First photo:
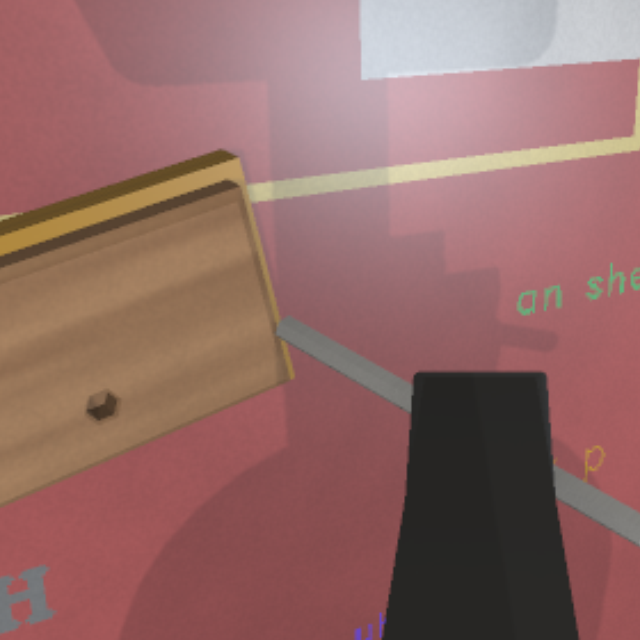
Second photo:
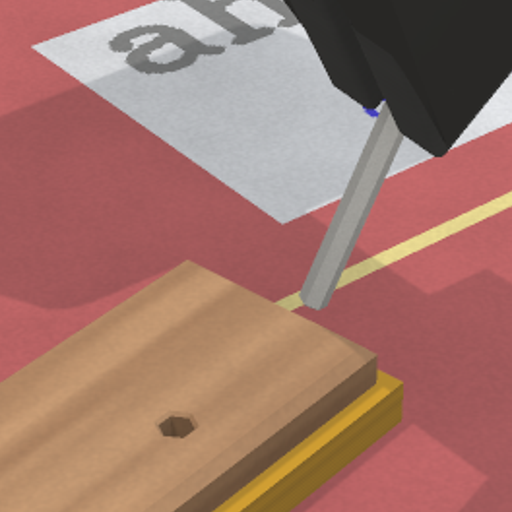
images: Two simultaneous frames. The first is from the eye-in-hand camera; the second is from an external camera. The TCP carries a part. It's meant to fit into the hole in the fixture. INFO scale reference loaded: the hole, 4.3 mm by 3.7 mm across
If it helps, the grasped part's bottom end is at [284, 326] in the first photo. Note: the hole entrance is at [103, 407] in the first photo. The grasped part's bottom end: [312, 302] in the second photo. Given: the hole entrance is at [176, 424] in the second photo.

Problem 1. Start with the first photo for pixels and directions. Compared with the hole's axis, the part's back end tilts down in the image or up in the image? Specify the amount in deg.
Down, 10°
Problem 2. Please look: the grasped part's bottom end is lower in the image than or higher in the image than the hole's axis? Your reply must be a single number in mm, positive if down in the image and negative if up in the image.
-6
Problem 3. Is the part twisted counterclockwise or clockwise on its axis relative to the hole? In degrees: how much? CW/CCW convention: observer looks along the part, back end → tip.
Counterclockwise, 2°
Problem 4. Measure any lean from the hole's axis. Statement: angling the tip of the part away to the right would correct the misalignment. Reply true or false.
true
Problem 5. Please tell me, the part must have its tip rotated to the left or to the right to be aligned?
To the right.
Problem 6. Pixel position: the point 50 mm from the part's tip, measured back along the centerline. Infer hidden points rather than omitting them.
[572, 491]
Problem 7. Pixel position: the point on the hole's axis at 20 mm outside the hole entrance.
[155, 468]
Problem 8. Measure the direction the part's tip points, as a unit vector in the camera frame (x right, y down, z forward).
[-0.78, -0.40, 0.48]
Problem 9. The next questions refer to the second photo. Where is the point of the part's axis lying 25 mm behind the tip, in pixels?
[388, 132]
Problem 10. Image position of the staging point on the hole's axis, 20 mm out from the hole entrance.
[171, 282]
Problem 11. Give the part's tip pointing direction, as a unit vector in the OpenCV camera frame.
[-0.38, 0.76, 0.53]
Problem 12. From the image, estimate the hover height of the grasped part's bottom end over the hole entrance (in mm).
2 mm
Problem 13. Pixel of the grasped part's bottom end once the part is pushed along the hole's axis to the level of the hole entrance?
[312, 313]
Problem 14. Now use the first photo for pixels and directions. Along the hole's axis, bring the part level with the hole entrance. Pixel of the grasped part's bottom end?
[279, 323]
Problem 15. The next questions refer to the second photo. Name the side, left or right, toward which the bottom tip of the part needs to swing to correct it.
right
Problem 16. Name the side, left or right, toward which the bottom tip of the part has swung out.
left
